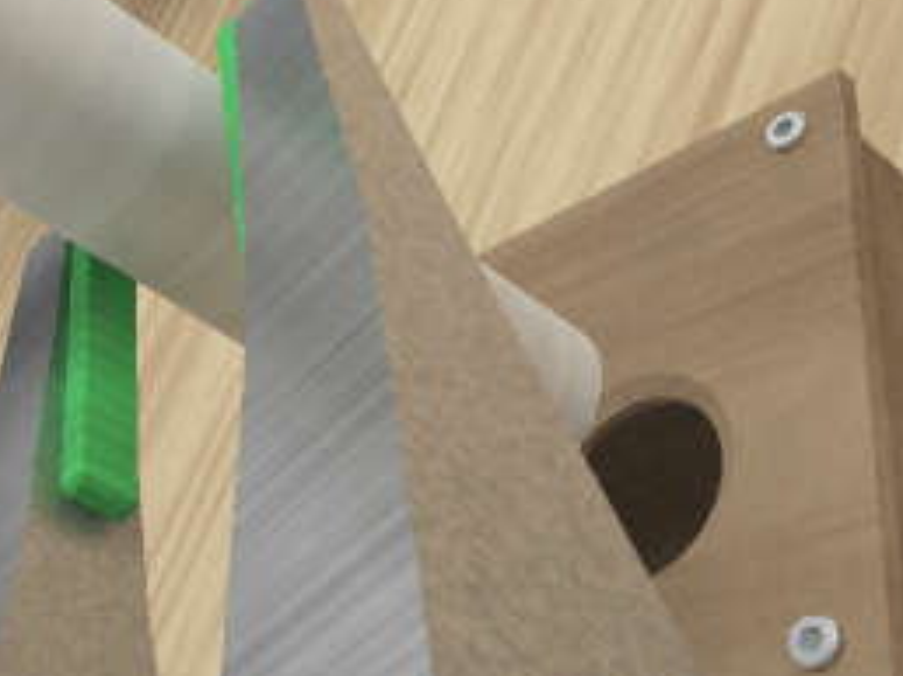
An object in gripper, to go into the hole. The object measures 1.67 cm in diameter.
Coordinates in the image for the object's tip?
(538, 418)
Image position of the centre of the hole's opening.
(625, 483)
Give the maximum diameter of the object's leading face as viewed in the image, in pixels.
154
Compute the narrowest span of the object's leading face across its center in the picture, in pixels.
97
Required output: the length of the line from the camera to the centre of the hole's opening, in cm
14.1 cm
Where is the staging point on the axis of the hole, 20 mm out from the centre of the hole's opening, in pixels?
(472, 384)
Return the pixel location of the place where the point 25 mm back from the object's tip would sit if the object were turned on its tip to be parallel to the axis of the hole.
(328, 282)
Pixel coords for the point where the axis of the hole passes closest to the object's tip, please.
(532, 423)
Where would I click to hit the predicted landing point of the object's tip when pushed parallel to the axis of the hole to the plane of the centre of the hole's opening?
(632, 479)
